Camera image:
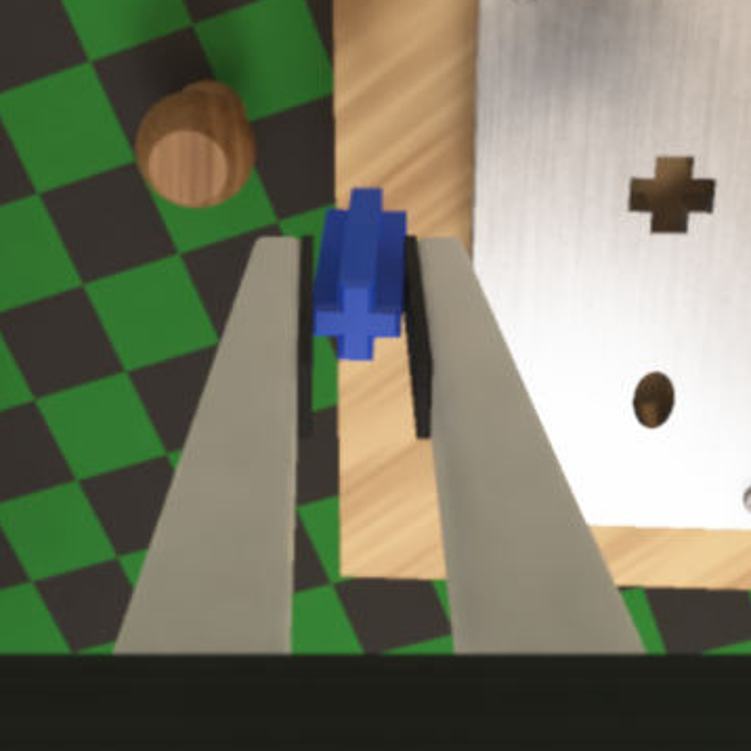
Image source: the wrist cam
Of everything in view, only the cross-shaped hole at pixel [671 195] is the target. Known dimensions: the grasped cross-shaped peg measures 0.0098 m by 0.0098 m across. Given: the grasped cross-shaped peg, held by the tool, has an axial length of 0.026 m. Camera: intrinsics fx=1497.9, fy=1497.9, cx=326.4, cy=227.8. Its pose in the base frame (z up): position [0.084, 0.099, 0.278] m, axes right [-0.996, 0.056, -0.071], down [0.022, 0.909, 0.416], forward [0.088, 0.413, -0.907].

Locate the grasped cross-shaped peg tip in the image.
[367, 222]

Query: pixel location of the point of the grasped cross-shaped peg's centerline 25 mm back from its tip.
[356, 318]

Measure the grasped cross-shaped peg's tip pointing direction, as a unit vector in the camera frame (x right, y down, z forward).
[0.07, -0.42, 0.91]

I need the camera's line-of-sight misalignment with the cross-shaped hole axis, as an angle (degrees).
25°

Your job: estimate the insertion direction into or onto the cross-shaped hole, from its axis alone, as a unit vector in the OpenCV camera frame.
[0.07, -0.42, 0.91]

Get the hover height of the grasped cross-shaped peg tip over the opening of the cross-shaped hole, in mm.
7.8 mm

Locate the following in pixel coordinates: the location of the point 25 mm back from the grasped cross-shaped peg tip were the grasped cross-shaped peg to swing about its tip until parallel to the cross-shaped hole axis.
[356, 317]

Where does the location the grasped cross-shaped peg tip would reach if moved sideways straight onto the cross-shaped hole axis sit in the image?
[680, 221]

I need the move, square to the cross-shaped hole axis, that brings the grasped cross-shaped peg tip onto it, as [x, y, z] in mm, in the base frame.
[-38.0, 0.8, 0.0]

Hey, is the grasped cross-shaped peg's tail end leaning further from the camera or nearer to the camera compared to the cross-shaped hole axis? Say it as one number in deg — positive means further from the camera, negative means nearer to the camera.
0

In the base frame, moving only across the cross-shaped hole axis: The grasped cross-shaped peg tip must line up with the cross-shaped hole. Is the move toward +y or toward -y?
+y
